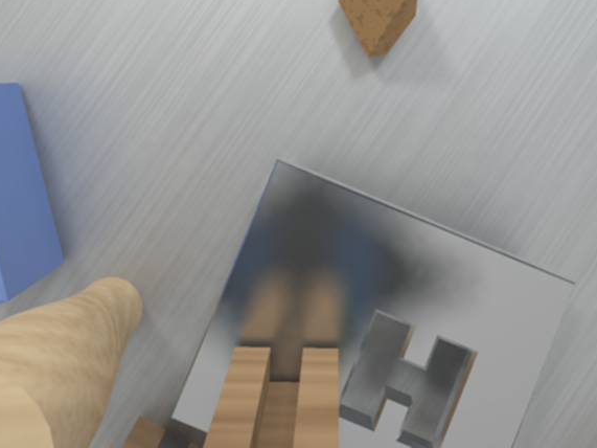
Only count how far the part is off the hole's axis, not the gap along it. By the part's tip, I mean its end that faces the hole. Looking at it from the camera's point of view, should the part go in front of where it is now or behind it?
front
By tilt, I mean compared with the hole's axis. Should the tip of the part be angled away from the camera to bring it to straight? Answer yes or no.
yes
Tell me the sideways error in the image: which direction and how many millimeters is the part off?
Left, 26 mm
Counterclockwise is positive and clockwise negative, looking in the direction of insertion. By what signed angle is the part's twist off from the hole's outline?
+21°
